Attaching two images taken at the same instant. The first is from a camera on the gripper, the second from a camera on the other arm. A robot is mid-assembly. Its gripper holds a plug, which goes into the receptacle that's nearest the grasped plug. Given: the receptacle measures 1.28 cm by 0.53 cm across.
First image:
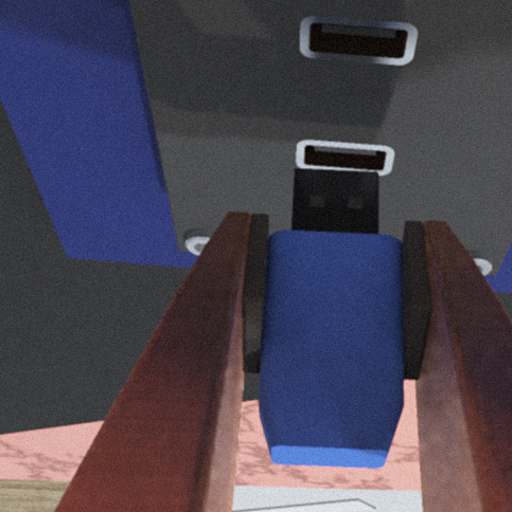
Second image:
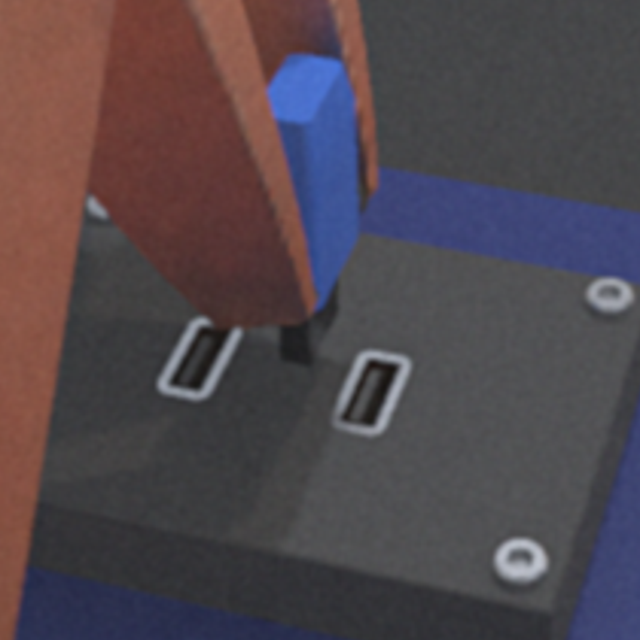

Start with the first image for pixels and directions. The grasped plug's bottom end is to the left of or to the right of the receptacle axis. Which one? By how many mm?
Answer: 1.1 mm left
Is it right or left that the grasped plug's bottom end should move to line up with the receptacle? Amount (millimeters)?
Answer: 1.1 mm right
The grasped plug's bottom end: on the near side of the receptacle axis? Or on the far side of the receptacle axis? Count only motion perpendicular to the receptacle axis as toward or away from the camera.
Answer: Near side
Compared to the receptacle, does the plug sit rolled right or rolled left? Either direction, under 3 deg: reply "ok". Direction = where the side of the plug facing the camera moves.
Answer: ok
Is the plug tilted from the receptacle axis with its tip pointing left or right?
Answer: Left
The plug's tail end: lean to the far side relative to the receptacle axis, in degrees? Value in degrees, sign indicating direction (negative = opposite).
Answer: 0
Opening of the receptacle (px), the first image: [344, 157]
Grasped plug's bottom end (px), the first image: [335, 177]
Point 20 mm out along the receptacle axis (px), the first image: [337, 268]
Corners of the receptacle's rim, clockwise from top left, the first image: [304, 144], [387, 150], [383, 171], [303, 164]
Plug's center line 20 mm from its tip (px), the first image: [332, 300]
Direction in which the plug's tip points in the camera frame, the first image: [0.03, -0.89, 0.46]
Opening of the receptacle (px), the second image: [371, 392]
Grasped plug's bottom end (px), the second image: [310, 336]
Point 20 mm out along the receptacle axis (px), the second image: [366, 283]
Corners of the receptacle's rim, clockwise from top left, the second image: [367, 356], [403, 363], [374, 429], [338, 421]
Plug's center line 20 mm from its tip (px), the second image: [304, 220]
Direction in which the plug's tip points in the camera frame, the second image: [0.00, 0.89, 0.46]
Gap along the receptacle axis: 9.7 mm
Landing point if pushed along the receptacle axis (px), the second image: [313, 387]
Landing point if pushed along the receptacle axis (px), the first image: [339, 124]
